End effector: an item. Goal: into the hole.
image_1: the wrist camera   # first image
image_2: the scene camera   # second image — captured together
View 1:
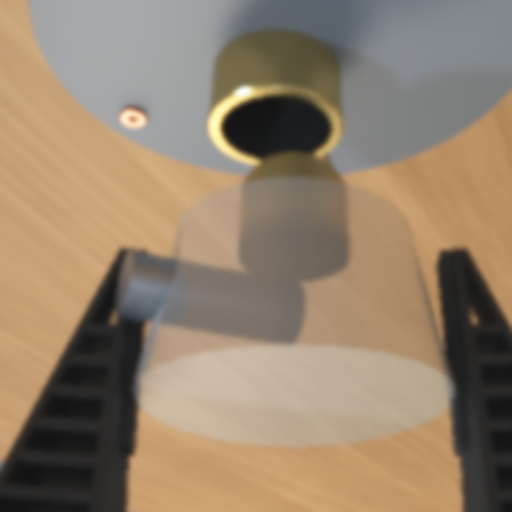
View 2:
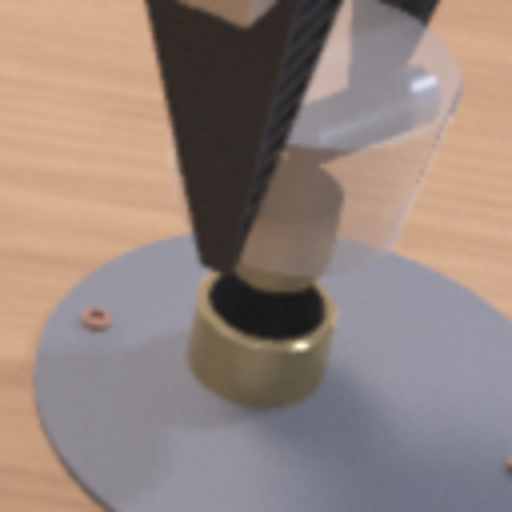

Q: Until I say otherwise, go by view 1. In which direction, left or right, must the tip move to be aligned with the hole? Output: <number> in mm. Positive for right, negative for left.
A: -3
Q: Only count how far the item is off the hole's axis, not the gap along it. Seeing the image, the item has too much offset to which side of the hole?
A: The right
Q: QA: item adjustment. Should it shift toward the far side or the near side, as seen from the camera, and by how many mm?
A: Far side, 1 mm
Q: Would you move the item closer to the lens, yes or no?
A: No
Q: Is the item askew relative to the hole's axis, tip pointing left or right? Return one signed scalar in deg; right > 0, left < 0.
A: 0.1
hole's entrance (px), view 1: (275, 129)
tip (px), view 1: (294, 177)
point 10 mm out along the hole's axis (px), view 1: (274, 178)
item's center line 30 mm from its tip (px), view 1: (294, 348)
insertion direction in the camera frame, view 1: [-0.02, -0.74, 0.67]
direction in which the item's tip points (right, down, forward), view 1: [-0.01, -0.74, 0.67]
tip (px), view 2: (275, 264)
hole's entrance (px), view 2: (267, 302)
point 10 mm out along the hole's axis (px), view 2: (277, 254)
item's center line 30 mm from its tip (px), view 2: (305, 109)
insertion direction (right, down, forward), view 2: [-0.13, 0.74, 0.66]
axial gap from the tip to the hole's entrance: 11 mm
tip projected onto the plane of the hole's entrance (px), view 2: (264, 315)
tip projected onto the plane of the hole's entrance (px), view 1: (294, 126)
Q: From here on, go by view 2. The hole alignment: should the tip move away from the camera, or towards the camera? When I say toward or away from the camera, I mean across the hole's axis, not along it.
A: away
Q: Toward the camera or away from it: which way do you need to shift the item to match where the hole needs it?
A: Away
